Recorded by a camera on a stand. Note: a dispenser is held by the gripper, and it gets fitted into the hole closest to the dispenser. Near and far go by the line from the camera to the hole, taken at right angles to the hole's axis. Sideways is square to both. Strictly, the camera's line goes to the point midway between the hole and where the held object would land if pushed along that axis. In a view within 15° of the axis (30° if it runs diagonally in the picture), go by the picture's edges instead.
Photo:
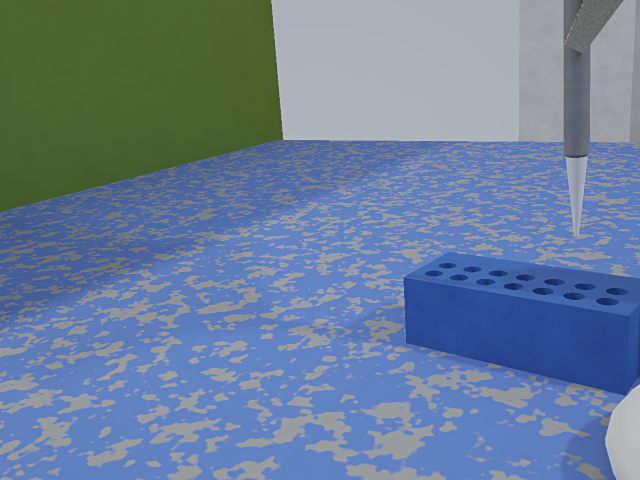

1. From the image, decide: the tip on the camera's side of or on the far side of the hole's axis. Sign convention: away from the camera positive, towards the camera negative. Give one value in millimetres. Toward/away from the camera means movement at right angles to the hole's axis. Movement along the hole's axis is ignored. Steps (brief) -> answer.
Tip at [576, 236], hole at [574, 296]
Gap along the axis ≈ 23.4 mm
Pushed straight in, it lands at [574, 295]
Its miss has a component of 0.8 px away from the camera
Scale that way ≈ 0.92 px/mm
Offset = 0.8 / 0.92 = 0.9 mm
=> 0.9
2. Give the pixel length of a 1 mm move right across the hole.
2.8
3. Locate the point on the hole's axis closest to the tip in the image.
[575, 237]
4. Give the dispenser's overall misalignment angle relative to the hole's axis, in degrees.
1°
